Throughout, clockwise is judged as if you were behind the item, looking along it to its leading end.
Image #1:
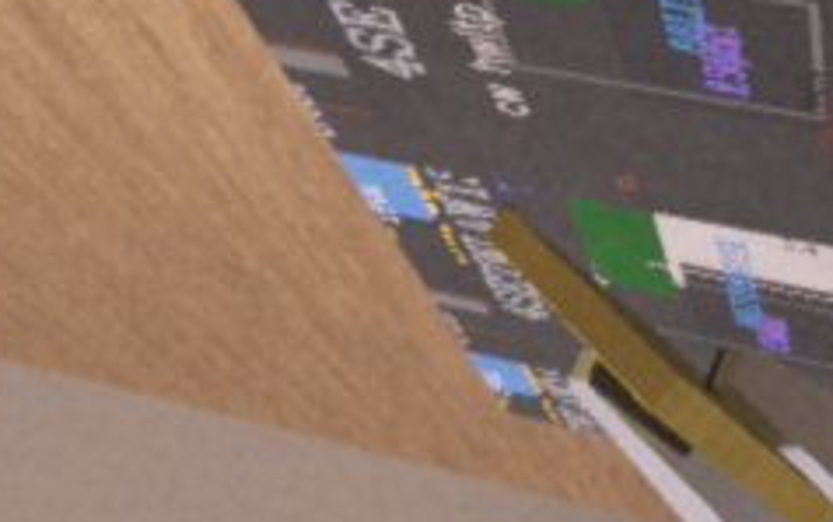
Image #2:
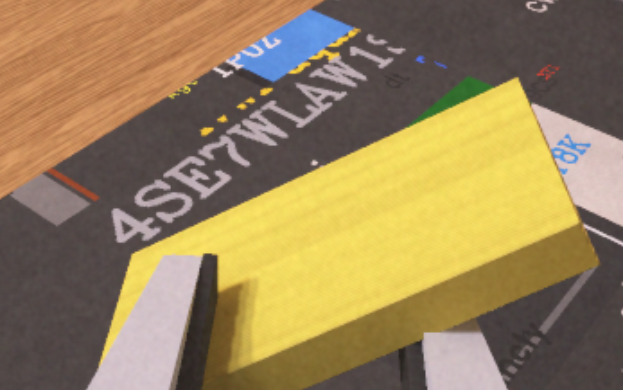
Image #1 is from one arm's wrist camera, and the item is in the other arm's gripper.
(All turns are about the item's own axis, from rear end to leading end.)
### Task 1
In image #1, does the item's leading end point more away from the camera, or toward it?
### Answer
toward
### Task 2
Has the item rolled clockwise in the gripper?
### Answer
no
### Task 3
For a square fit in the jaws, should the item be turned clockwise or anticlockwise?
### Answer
clockwise
